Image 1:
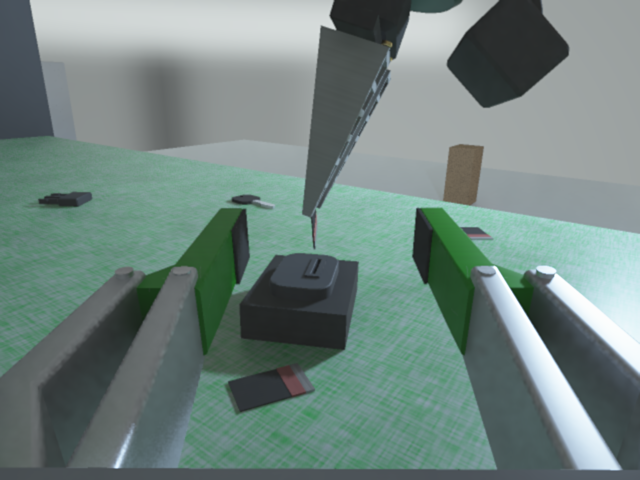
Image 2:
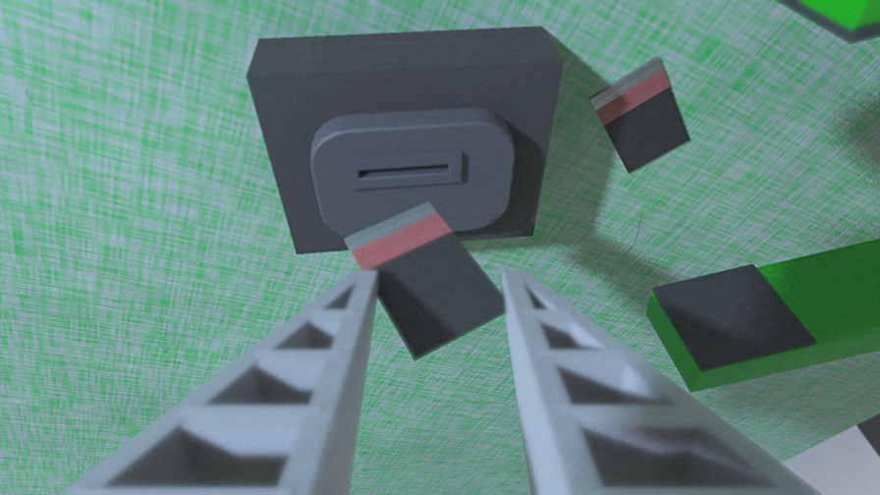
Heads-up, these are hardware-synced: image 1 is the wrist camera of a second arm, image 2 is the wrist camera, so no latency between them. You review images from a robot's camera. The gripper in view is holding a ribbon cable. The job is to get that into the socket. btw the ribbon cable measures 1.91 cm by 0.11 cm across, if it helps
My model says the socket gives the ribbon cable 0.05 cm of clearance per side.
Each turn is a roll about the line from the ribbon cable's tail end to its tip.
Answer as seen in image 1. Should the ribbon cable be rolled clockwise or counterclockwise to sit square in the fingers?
clockwise
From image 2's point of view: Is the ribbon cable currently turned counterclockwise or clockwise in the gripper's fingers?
counterclockwise
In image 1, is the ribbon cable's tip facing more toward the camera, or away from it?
away
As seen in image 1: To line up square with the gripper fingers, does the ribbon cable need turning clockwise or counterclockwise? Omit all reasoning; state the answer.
clockwise
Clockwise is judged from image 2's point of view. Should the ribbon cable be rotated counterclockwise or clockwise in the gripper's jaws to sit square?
clockwise
